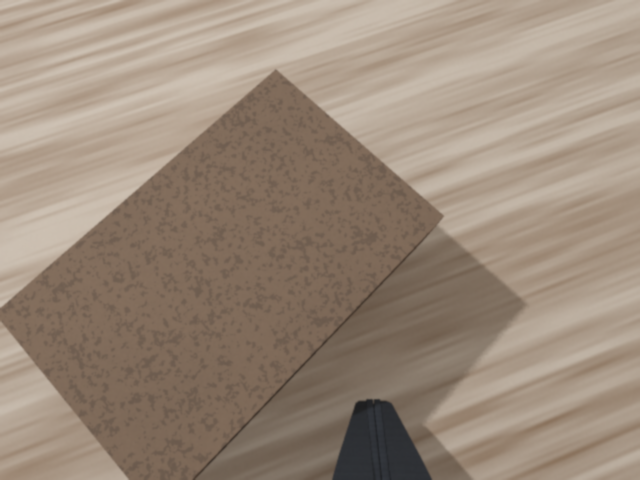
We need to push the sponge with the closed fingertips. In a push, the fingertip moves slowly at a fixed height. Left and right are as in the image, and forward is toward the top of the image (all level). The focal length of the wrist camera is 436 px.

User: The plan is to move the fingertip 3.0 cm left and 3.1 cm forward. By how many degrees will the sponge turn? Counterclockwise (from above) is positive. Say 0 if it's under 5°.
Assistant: 0

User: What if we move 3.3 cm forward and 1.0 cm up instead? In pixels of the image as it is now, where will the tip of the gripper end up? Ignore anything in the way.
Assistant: [371, 283]
